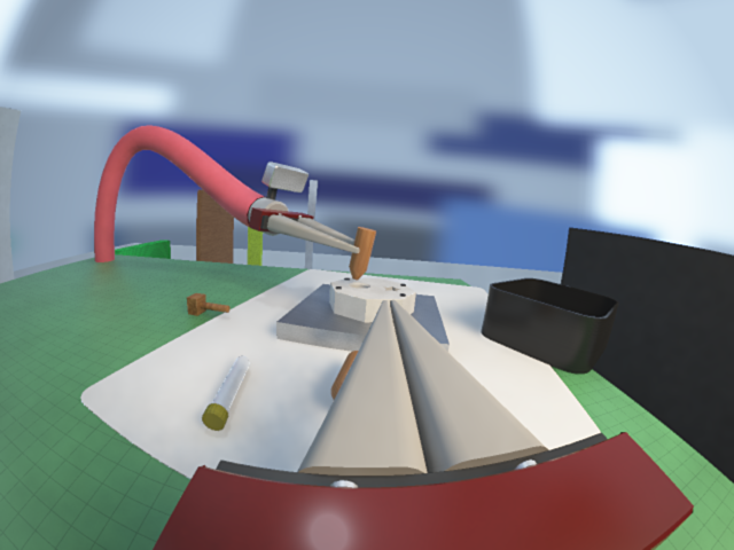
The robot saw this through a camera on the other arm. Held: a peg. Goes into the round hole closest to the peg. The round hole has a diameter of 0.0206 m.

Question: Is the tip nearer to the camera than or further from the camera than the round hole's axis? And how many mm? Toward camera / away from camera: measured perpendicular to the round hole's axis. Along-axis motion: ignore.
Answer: Can't tell exactly from this view: probably between 17.0 mm nearer and 4.0 mm further. I'd look again from closer, or from another side.

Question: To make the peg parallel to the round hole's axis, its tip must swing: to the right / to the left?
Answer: right

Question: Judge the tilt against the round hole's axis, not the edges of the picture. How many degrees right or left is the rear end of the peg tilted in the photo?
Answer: 9° right.

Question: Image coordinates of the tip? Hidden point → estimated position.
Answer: x=355, y=278

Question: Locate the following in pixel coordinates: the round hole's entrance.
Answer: x=359, y=285

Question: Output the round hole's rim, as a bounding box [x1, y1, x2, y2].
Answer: [349, 282, 369, 287]

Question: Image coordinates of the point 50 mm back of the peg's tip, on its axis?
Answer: x=366, y=232

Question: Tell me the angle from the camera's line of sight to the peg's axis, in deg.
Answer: 74°

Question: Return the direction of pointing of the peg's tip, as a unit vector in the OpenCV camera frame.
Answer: [-0.23, 0.95, 0.22]

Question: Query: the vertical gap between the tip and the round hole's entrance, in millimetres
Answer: 7.2 mm

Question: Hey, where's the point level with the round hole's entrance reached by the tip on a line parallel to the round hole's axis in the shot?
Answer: x=354, y=285
